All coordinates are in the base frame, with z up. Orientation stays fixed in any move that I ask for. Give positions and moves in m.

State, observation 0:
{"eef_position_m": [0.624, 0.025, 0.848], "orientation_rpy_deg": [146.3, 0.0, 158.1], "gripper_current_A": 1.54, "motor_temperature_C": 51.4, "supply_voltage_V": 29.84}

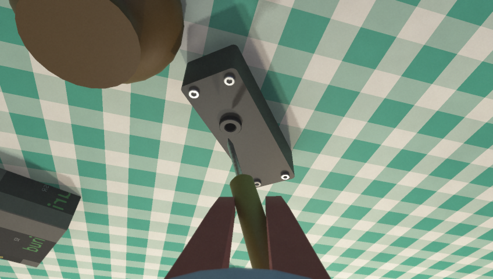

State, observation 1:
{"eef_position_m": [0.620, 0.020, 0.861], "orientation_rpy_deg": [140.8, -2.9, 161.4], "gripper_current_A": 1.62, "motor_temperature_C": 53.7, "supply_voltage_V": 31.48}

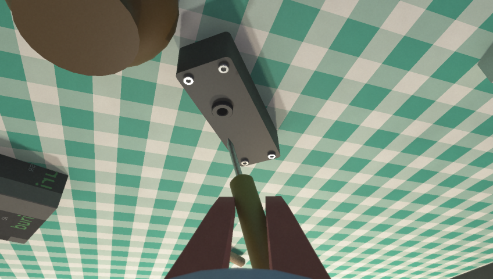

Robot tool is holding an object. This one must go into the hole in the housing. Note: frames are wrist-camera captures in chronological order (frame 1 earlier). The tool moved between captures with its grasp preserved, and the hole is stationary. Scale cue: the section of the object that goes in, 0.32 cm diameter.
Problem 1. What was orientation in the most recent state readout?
[140.8, -2.9, 161.4]
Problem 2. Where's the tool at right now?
[0.620, 0.020, 0.861]
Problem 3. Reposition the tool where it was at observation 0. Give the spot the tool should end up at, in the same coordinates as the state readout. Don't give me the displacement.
[0.624, 0.025, 0.848]
